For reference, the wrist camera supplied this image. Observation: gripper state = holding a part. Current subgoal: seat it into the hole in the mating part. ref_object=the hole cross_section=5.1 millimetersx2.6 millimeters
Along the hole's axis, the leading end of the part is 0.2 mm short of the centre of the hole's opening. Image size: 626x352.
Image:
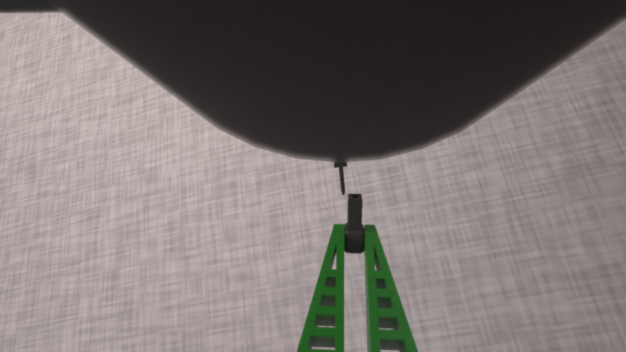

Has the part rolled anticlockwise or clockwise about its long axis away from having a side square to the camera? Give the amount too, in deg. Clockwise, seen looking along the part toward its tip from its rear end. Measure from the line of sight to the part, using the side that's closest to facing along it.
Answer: Can't tell exactly from this view: somewhere between 36° clockwise and 12° anticlockwise. I'd look again from closer, or from another side.
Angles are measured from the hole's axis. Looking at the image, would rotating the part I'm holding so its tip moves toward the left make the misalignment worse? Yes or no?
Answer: No
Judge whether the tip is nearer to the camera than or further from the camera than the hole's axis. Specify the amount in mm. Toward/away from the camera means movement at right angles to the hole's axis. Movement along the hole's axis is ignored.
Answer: further, 1.9 mm
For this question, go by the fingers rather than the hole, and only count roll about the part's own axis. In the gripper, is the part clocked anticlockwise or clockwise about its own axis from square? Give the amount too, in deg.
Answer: Unclear from this view: somewhere between 35° clockwise and 13° anticlockwise. I'd look again from closer, or from another side.
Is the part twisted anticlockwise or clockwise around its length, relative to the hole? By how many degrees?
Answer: Unclear from this view: somewhere between 18° clockwise and 29° anticlockwise. I'd look again from closer, or from another side.
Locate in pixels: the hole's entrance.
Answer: (355, 196)
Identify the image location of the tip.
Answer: (343, 194)
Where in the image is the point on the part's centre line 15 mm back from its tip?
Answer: (340, 162)
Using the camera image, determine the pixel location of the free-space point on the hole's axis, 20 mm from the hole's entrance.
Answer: (356, 152)
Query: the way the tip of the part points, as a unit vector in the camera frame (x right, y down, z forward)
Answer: [0.11, 0.96, 0.27]
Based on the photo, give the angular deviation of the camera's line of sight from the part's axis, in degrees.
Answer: 72°
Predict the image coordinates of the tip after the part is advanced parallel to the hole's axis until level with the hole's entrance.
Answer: (343, 194)
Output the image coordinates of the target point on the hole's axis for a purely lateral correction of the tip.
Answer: (355, 195)
